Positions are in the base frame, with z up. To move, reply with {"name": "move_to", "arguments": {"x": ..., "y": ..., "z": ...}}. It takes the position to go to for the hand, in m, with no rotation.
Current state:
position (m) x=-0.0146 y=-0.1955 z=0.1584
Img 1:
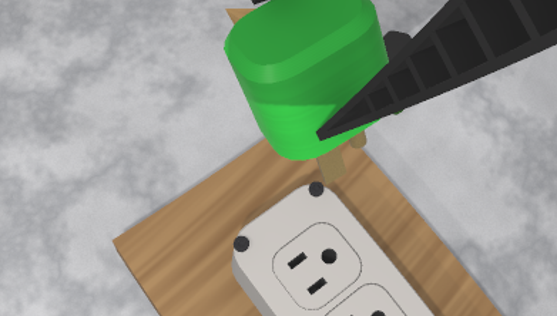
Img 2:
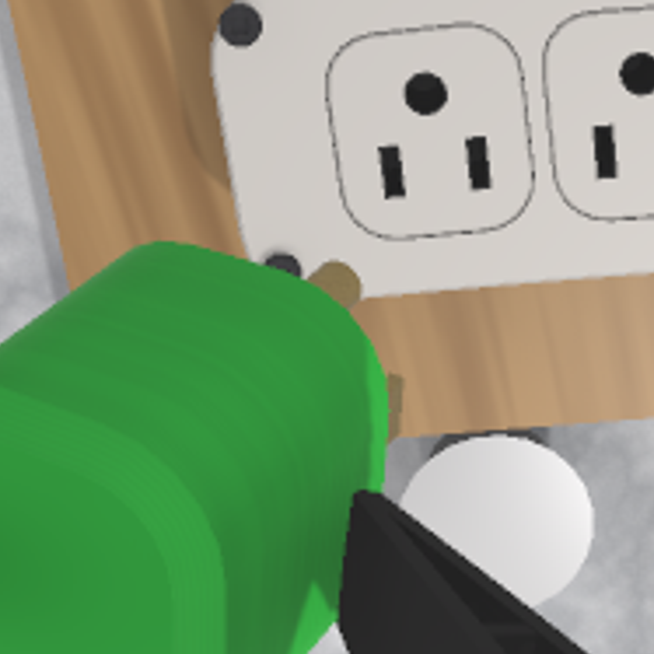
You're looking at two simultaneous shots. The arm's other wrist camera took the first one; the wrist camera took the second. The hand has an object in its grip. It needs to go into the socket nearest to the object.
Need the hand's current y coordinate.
-0.1955 m

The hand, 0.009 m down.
{"name": "move_to", "arguments": {"x": -0.0146, "y": -0.1955, "z": 0.1494}}
